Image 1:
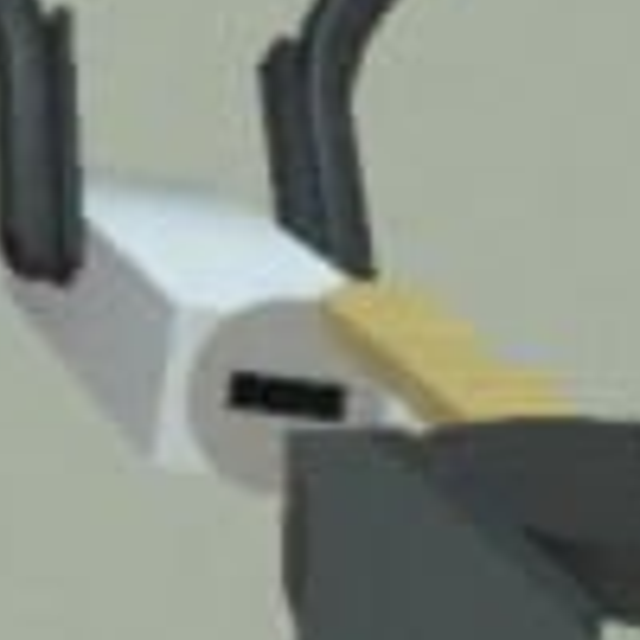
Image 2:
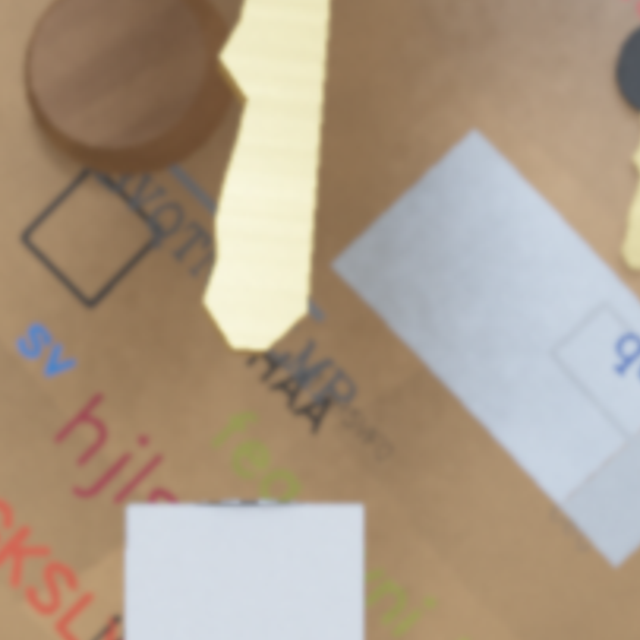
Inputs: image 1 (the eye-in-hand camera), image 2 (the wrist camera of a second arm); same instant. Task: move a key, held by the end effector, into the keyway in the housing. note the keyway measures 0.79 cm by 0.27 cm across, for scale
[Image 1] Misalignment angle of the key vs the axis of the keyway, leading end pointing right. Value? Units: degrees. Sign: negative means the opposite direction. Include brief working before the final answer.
Leading end at (364, 299)
30 mm back along its center line: (551, 445)
If it were straight, that would be at (591, 464)
The difference has a component of 40.0 px left
At about 20.34 px/mm, that's 40.0 / 20.34 = 2.0 mm
Its rear end leans asin(2.0 / 30) = 4° that way, so its leading end points right
Answer: +4
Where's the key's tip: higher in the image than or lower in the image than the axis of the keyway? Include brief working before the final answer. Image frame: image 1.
Leading end at (364, 299), keyway at (286, 396)
Gap along the axis ≈ 10.2 mm
Pushed straight in, it lands at (307, 258)
Its miss has a component of 138.5 px up in the image
Scale that way ≈ 15.09 px/mm
Offset = 138.5 / 15.09 = 9.2 mm
Answer: Higher
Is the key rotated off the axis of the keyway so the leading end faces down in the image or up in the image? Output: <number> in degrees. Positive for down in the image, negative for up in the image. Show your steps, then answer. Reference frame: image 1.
Leading end at (364, 299)
30 mm back along its center line: (551, 445)
If it were straight, that would be at (591, 464)
The difference has a component of 19.6 px up in the image
At about 20.28 px/mm, that's 19.6 / 20.28 = 1.0 mm
Its rear end leans asin(1.0 / 30) = 2° that way, so its leading end points down in the image
Answer: +2
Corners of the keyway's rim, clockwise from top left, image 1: (230, 368), (348, 384), (342, 424), (224, 409)
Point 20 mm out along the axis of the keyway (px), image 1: (403, 504)
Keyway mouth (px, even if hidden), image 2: (249, 516)
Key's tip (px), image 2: (247, 351)
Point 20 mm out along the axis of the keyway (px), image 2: (251, 259)
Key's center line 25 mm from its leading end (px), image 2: (273, 25)
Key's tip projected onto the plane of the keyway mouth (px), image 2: (246, 494)
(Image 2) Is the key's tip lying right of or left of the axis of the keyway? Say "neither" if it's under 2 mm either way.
neither
